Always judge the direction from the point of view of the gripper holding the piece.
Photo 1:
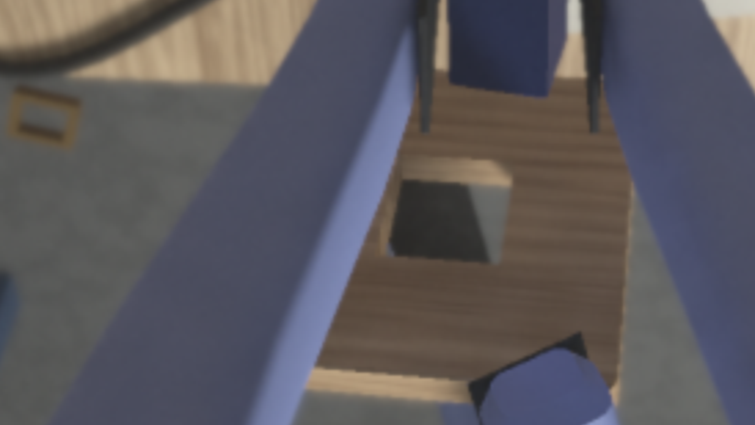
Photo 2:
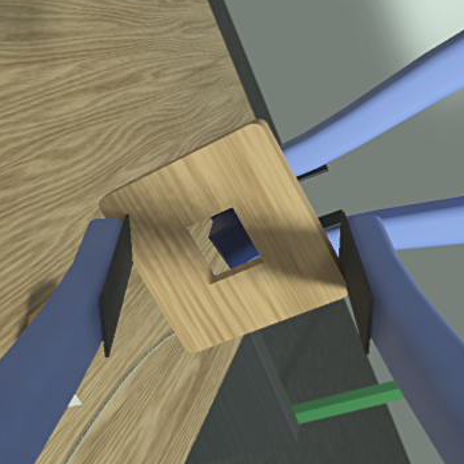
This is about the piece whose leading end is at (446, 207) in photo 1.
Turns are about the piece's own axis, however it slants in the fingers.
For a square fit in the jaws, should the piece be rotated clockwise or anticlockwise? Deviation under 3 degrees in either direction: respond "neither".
clockwise
